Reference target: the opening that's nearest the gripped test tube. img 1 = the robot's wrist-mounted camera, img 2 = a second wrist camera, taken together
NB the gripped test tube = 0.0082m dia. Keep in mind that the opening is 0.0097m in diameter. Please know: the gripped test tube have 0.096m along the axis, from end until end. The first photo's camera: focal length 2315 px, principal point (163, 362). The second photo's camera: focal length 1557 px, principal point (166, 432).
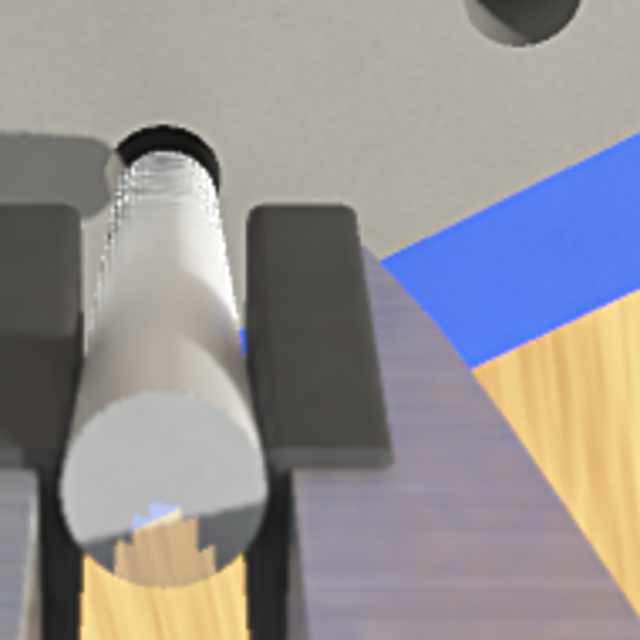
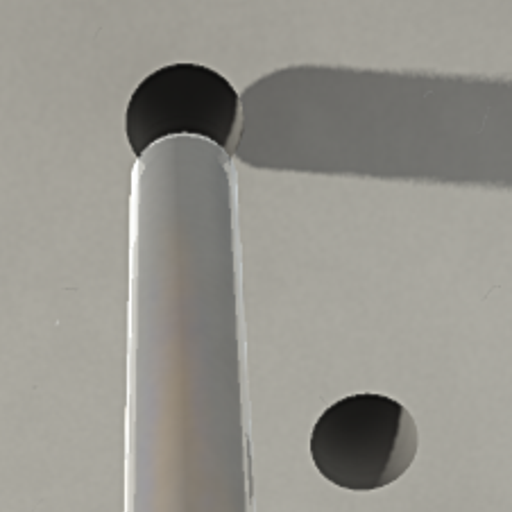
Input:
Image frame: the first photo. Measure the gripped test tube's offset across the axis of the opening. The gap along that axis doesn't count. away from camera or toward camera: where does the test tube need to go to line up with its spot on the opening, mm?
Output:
away from camera, 1.9 mm

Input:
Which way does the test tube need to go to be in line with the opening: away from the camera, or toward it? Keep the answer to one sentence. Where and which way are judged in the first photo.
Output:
It needs to go away from the camera.

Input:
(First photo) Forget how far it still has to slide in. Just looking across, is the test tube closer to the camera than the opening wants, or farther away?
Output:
closer

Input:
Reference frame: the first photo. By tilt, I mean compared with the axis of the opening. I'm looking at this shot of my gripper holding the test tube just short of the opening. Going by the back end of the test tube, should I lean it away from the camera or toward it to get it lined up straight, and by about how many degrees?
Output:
Away from the camera, 20°

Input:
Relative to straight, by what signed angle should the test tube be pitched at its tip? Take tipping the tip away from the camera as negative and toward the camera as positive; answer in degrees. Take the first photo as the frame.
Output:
+20°

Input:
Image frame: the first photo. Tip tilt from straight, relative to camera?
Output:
20° away from the camera.
